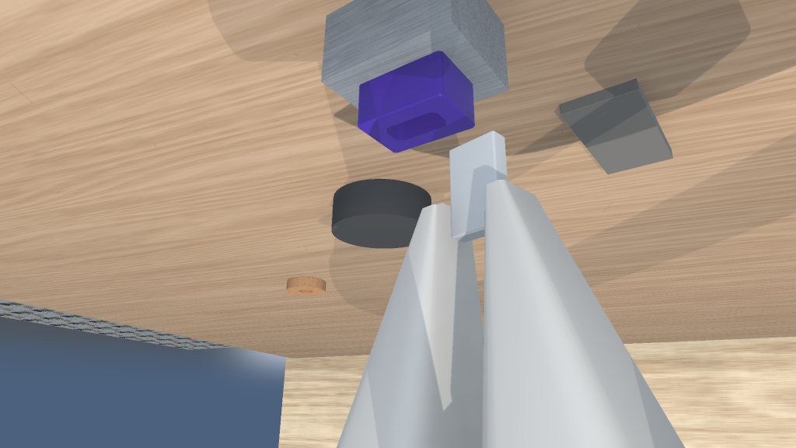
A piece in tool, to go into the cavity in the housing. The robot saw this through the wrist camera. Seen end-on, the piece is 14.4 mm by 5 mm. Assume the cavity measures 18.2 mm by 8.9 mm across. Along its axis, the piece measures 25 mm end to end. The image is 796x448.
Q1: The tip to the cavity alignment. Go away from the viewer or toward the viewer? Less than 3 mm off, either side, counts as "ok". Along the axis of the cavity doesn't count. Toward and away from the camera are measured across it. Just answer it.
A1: Away
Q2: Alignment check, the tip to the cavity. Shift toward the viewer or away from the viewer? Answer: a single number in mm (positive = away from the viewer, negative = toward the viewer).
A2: +17
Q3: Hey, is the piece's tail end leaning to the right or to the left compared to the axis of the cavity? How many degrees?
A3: 0°
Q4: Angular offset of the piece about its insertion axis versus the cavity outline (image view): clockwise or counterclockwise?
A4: counterclockwise
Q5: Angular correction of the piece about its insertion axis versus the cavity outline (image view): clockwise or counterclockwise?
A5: clockwise
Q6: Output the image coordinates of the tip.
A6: [476, 142]
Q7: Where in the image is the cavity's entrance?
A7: [415, 127]
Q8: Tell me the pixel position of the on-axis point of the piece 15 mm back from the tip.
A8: [478, 197]
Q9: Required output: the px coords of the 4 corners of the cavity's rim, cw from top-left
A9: [382, 129], [434, 110], [450, 124], [399, 142]
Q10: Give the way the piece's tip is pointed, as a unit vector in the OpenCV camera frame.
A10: [0.01, -0.93, 0.36]
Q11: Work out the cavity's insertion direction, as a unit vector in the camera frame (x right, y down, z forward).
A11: [0.01, -0.93, 0.36]
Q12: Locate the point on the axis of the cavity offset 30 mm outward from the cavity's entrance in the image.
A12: [416, 221]
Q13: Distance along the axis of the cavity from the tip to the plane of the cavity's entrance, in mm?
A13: 16 mm
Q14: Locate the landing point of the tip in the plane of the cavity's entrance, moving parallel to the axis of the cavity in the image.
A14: [473, 91]
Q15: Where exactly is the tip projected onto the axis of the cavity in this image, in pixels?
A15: [416, 174]
